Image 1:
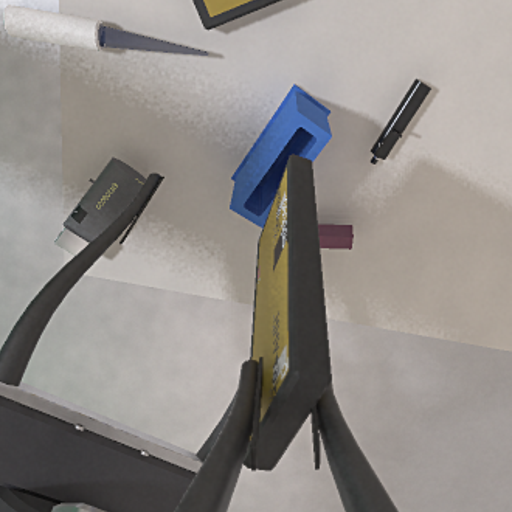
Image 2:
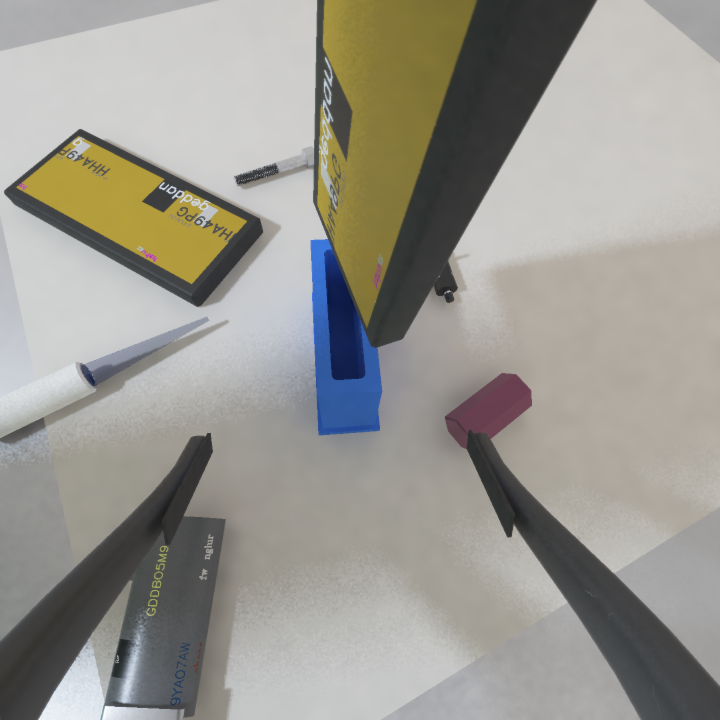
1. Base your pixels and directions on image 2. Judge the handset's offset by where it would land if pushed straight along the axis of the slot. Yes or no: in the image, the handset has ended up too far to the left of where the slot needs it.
No
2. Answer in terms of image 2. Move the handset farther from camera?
Yes
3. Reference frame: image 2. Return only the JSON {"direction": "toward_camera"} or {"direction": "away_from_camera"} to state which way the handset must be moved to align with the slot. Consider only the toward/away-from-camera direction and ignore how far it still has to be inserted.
{"direction": "away_from_camera"}
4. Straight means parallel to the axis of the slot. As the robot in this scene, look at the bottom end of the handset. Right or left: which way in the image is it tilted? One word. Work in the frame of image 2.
left
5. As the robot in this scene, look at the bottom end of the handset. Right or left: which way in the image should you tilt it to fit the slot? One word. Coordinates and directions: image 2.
right
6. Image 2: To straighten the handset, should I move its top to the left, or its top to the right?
Top to the left
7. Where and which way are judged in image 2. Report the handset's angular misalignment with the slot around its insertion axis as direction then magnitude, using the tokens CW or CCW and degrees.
CCW 16
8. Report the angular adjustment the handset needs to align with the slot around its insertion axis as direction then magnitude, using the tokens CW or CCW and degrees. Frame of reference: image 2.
CW 16
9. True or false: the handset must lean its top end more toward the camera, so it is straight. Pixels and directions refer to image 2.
False
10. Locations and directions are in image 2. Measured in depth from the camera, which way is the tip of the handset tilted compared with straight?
Away from the camera
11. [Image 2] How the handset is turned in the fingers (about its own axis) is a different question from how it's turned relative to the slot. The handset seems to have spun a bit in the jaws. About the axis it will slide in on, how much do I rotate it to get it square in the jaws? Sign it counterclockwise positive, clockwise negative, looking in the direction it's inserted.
18°
